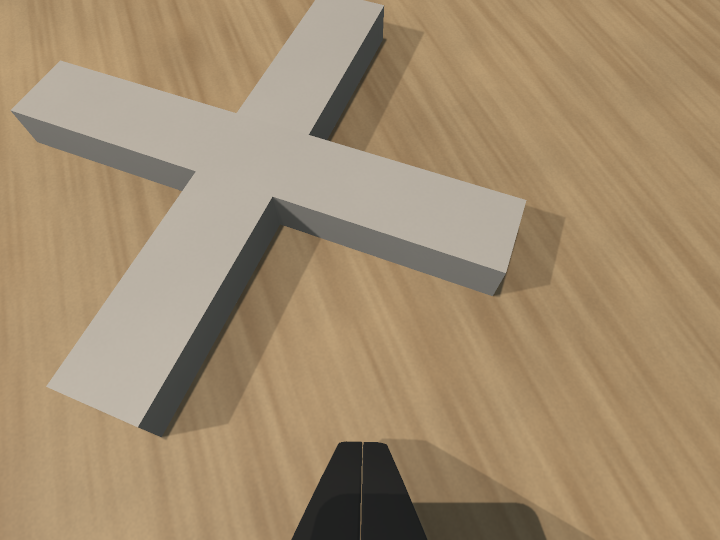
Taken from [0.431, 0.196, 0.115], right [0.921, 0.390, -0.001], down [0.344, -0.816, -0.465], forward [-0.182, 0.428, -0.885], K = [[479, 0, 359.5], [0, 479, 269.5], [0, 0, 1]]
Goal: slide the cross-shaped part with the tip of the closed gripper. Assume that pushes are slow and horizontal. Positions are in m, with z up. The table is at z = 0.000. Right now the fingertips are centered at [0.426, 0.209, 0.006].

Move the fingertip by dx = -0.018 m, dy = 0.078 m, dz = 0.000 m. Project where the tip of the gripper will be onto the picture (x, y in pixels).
[411, 162]

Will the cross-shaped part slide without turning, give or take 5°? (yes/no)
no

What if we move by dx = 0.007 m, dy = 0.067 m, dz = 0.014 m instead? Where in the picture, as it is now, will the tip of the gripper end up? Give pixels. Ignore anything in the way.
[494, 187]
